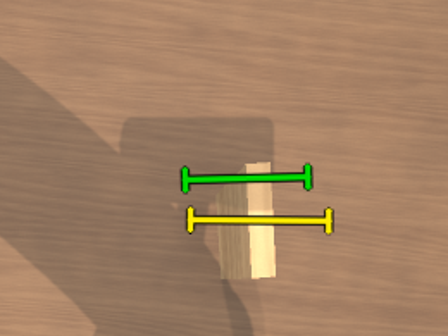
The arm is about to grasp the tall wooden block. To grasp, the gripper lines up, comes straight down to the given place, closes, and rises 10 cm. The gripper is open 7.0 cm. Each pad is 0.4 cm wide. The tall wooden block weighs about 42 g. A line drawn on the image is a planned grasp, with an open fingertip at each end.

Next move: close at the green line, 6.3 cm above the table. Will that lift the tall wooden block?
Yes
